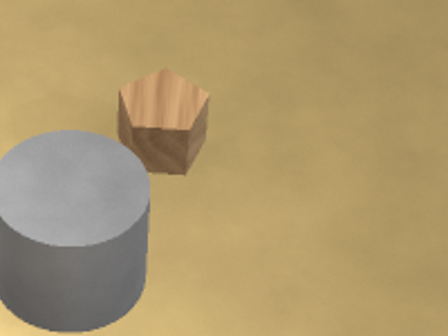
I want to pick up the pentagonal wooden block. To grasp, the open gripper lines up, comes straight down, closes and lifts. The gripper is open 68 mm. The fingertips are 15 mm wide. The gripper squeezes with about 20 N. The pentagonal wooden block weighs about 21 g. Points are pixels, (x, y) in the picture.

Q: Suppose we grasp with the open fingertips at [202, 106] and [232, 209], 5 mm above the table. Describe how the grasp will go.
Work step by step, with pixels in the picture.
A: Way in: clear.
The fingers overlap it by 25 mm from their tips.
They only catch its edge, so the first finger pushes it aside.
Answer: A finger catches its edge, and pushes it aside.
